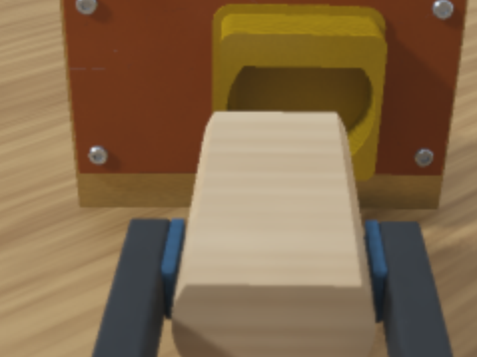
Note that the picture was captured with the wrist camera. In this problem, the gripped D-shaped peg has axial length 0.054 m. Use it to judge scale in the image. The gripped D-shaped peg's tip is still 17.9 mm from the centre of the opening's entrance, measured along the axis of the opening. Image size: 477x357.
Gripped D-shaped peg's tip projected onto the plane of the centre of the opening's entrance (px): (271, 110)

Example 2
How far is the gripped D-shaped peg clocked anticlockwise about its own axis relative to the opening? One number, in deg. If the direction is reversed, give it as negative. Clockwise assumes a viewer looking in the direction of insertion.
1.4
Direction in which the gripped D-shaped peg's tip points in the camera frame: [0.04, -0.56, 0.83]
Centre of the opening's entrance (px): (301, 110)

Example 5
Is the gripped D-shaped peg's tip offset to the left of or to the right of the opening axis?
Left

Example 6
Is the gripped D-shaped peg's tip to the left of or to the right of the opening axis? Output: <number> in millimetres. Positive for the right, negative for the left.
-6.3
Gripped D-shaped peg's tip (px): (275, 149)
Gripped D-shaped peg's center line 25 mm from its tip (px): (274, 219)

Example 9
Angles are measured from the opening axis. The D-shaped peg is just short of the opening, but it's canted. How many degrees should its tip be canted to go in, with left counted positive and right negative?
+2.9°

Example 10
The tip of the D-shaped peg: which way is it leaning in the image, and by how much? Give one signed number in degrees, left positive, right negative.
-2.9°
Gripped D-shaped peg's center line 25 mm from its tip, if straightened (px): (282, 219)
